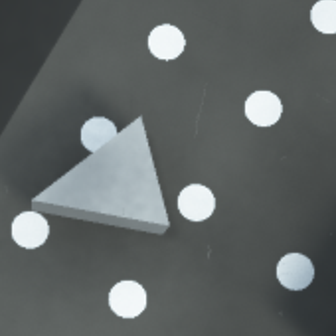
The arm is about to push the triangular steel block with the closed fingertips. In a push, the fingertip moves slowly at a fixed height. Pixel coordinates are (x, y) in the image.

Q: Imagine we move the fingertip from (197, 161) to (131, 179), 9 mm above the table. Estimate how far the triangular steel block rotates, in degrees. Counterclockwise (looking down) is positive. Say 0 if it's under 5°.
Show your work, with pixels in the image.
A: In the image, it goes mostly left.
The center of mass is at (111, 186).
The push's line passes through the center of mass.
Pushing left, through the center of mass, slides it with almost no turn.
Answer: 0
